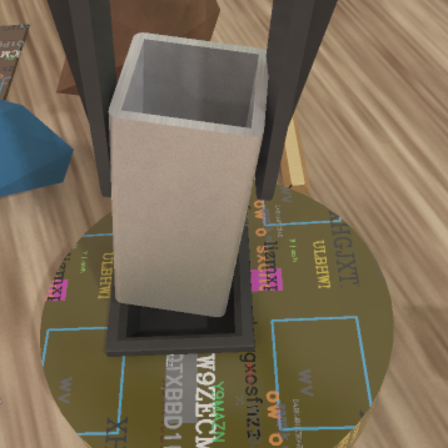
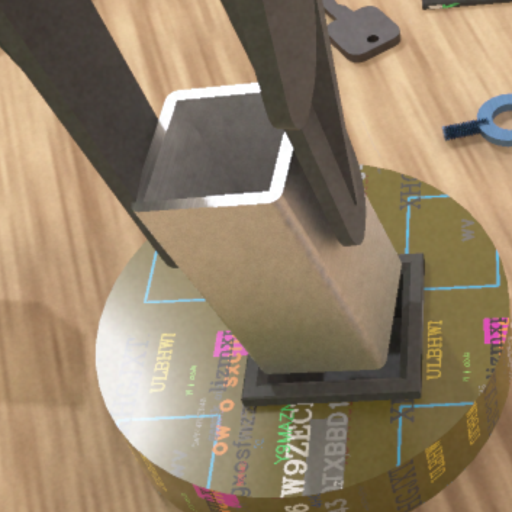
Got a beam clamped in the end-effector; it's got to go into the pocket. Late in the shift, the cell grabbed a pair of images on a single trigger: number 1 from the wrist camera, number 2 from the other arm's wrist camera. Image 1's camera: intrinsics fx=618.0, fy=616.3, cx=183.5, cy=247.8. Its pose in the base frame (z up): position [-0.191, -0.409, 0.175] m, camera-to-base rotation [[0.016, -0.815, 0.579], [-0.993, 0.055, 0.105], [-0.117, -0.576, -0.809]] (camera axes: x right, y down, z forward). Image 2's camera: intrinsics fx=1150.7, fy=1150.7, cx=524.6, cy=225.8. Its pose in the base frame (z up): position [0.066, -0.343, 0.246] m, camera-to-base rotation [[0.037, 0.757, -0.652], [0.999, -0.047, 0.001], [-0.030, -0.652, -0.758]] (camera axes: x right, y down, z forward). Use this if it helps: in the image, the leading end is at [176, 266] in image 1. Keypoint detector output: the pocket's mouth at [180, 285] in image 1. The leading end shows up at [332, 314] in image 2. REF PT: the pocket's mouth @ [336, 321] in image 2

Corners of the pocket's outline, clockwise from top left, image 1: [131, 245], [231, 239], [234, 329], [124, 334]
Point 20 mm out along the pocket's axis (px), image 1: [170, 244]
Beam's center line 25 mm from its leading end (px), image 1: [182, 205]
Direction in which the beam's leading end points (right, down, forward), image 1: [-0.07, 0.63, 0.77]
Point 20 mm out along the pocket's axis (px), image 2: [322, 269]
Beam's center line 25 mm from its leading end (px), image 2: [293, 254]
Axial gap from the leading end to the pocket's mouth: 6.2 mm
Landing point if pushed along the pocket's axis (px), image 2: [336, 330]
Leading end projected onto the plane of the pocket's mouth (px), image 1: [179, 278]
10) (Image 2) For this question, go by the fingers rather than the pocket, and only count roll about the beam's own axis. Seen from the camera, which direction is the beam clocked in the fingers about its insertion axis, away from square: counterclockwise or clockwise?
clockwise
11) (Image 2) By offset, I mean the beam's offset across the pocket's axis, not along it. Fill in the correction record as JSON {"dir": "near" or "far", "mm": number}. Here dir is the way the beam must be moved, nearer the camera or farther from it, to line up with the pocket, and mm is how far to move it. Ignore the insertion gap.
{"dir": "far", "mm": 2.4}
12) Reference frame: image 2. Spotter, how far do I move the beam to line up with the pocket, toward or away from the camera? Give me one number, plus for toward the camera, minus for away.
-2.4 mm
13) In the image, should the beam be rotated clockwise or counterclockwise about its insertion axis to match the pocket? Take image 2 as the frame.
counterclockwise
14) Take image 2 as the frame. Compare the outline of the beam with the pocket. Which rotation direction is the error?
Clockwise
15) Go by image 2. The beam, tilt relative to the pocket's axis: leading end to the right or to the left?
Right
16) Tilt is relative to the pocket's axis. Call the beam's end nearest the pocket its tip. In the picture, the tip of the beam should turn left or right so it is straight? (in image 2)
left
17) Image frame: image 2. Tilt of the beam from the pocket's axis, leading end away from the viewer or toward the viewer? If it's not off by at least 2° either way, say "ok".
ok
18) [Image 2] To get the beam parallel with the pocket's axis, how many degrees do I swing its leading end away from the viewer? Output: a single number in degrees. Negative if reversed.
-1
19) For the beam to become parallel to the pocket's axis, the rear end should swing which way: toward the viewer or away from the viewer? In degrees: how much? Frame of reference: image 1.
2° toward
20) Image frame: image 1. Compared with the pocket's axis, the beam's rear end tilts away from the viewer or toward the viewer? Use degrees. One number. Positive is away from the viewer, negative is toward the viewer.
2
